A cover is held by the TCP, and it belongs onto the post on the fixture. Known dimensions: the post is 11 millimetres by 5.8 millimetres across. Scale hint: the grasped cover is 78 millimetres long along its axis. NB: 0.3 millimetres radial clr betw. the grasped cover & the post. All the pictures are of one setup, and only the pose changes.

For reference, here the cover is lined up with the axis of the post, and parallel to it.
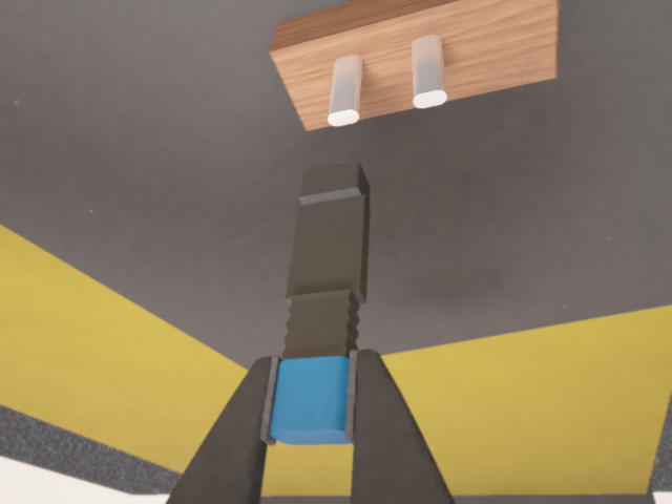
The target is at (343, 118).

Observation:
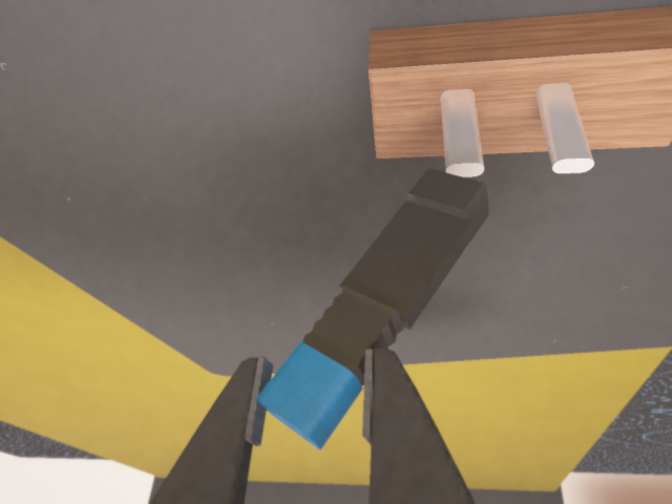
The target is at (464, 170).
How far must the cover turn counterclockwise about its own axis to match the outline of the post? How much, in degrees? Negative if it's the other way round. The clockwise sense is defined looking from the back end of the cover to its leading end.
-11
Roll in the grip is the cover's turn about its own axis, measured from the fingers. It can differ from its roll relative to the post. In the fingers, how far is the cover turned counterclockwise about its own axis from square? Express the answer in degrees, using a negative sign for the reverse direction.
-2
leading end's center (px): (458, 191)
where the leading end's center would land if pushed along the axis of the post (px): (456, 170)

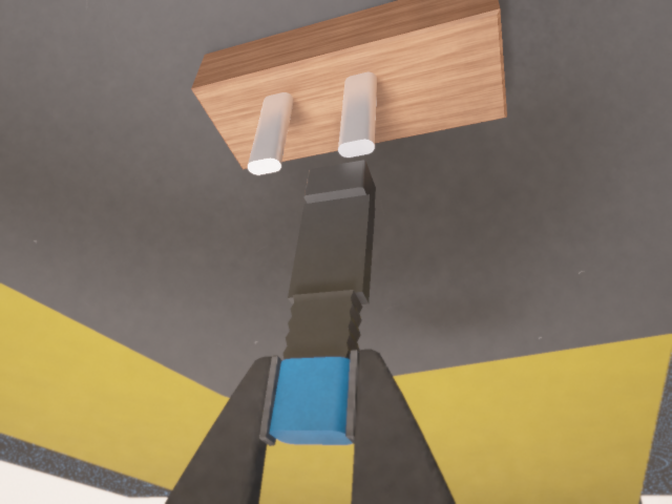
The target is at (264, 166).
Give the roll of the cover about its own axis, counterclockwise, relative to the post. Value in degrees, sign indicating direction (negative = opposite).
0
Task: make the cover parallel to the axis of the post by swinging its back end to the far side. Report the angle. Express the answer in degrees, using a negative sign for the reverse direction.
-1
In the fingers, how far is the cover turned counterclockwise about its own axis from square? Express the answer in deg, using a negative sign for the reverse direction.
0
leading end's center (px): (342, 178)
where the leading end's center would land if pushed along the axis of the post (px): (343, 174)

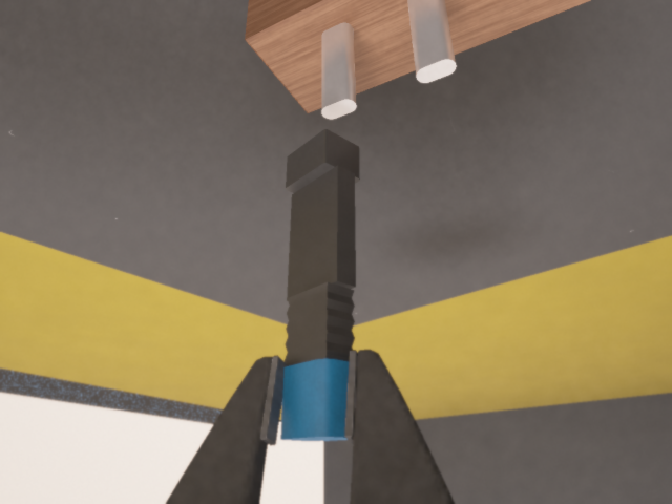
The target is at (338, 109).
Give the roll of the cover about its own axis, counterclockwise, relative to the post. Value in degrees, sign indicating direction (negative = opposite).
21
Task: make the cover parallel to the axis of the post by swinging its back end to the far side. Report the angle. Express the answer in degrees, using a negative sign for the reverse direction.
-3
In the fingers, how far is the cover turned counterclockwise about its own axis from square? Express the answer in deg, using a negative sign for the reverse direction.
30
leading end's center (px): (322, 151)
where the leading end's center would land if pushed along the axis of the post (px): (322, 116)

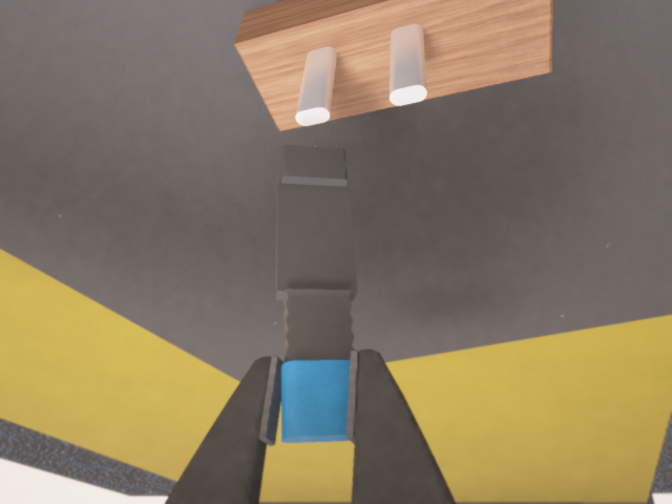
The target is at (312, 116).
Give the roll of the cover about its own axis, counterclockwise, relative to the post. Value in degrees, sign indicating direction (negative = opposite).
-28
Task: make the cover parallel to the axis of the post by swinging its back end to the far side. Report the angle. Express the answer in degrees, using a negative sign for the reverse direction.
-7
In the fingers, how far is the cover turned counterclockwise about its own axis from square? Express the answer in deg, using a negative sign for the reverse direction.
-28
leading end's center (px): (311, 160)
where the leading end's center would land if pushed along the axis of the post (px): (316, 125)

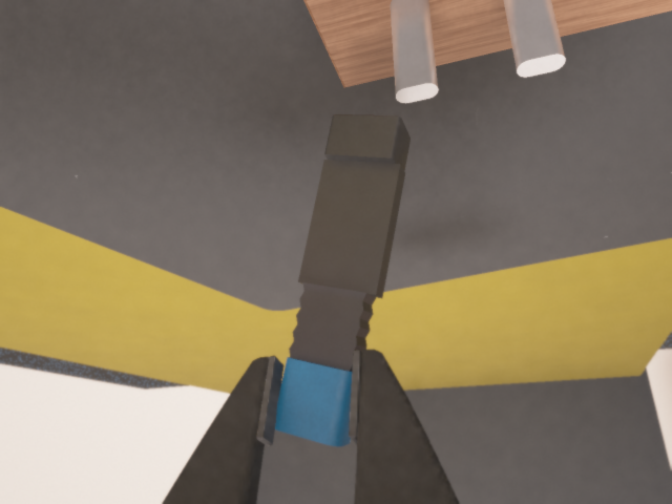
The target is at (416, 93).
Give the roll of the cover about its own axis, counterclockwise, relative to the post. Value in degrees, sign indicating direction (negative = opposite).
0
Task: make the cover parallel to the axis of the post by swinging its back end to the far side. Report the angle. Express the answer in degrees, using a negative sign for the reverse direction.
-12
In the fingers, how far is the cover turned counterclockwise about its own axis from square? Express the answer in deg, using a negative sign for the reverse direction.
1
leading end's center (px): (372, 126)
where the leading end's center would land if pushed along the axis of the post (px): (371, 105)

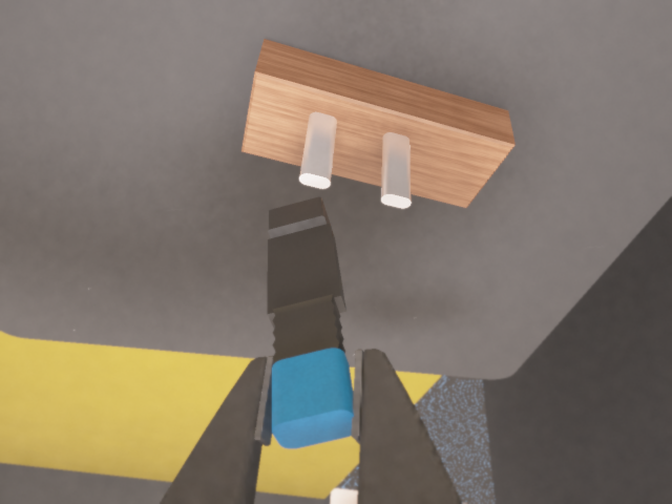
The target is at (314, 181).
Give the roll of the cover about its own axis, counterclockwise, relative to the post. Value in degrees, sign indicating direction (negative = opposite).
30
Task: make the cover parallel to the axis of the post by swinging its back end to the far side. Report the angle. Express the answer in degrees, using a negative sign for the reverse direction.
16
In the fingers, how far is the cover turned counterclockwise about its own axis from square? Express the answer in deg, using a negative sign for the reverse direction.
-3
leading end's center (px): (300, 218)
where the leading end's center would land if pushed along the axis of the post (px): (304, 186)

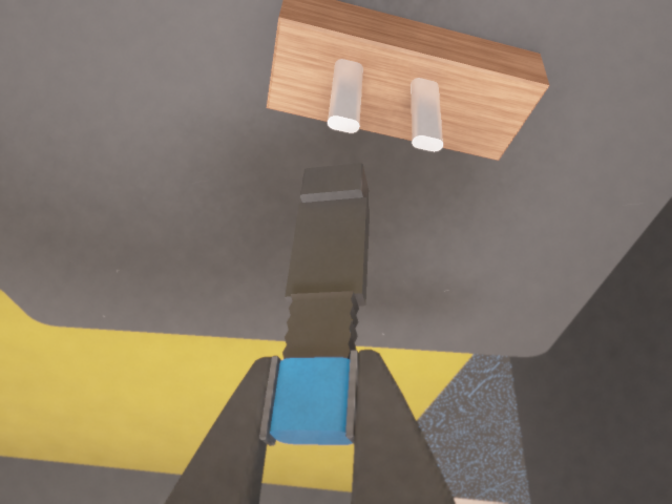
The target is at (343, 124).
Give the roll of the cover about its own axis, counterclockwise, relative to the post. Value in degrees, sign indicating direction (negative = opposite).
24
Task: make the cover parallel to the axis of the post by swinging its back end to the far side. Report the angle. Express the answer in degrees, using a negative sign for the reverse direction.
0
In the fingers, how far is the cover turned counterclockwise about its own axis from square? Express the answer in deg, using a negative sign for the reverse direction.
-6
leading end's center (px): (337, 180)
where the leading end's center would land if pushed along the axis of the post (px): (342, 128)
